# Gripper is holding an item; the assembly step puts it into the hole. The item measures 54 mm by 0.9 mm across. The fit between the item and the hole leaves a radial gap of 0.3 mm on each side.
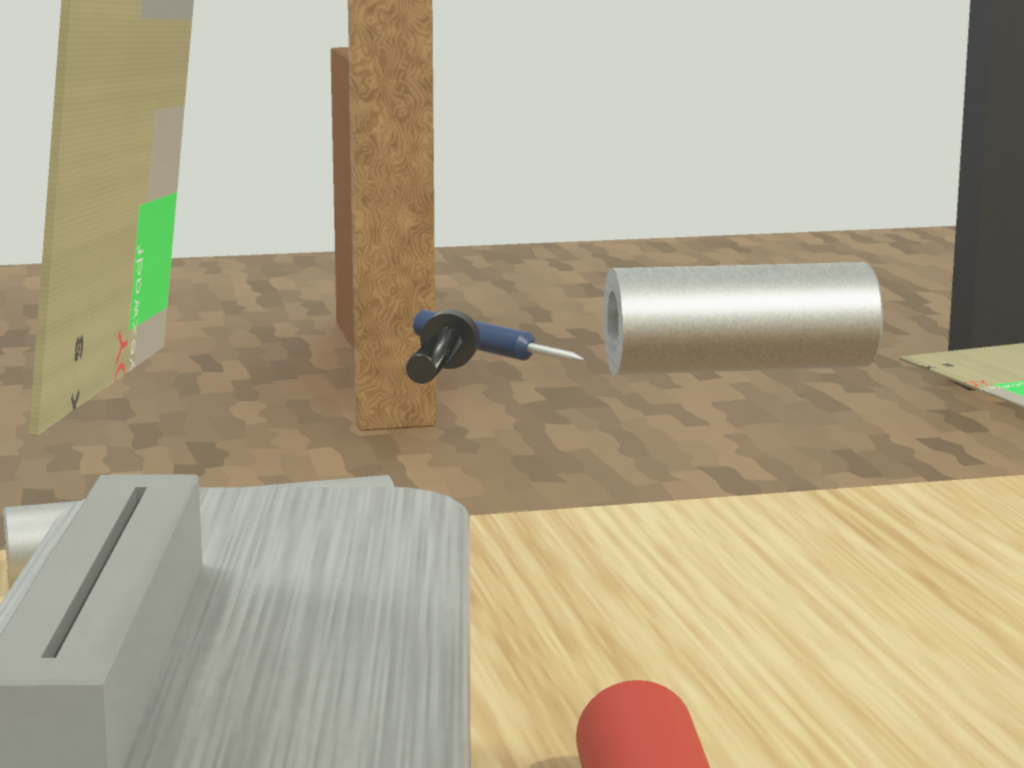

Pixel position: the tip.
[104, 386]

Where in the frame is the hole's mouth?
[100, 561]

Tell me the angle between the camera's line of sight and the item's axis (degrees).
78°

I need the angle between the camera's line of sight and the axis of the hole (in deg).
70°

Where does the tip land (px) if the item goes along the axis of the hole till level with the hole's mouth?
[113, 541]

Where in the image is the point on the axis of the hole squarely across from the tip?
[91, 402]

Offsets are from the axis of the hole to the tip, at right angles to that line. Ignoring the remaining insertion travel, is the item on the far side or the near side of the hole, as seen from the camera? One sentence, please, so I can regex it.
It is on the far side.

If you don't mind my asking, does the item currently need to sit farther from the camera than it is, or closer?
closer

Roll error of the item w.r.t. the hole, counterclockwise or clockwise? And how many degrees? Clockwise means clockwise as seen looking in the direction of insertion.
clockwise, 4°

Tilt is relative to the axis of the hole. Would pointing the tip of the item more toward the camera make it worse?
Yes

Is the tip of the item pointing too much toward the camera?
Yes

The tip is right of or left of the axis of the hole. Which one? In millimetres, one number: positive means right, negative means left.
+1.5

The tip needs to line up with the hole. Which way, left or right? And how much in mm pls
left, 1.5 mm

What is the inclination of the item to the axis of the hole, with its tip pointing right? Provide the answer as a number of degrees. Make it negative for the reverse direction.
-7

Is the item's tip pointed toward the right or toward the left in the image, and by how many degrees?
Toward the left, 7°
